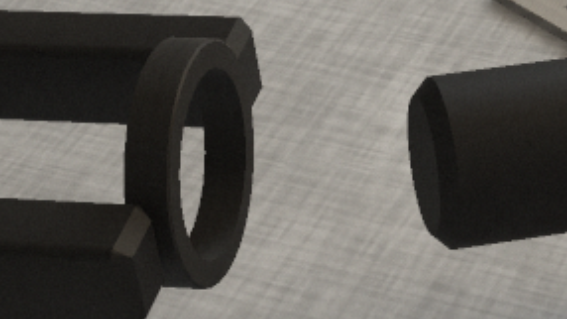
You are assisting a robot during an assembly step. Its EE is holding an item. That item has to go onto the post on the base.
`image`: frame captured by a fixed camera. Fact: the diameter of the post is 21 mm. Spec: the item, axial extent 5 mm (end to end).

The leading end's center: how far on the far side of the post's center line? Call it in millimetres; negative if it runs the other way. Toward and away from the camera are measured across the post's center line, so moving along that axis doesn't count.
6
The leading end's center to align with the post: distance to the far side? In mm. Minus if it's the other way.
-6
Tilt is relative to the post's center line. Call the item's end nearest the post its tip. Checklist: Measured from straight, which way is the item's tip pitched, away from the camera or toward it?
The tip is pitched 25° toward the camera.
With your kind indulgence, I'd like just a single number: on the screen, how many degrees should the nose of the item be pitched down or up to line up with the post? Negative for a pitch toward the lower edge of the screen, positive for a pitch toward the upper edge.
+10°
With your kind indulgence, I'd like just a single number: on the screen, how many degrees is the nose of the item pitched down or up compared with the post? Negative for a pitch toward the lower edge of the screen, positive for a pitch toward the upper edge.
-10°
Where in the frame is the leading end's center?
(214, 164)
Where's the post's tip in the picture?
(423, 165)
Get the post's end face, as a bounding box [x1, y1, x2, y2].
[407, 95, 439, 235]
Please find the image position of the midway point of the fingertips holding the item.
(202, 165)
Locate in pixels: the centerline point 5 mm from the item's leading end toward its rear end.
(175, 162)
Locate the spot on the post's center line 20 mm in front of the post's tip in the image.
(258, 188)
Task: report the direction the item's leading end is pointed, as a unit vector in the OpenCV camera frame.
[0.97, 0.05, -0.24]
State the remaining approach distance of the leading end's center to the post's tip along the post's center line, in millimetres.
24 mm
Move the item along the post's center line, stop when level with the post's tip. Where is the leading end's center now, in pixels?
(410, 137)
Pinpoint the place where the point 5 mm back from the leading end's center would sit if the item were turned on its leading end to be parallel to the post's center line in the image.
(172, 170)
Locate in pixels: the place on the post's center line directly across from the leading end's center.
(222, 193)
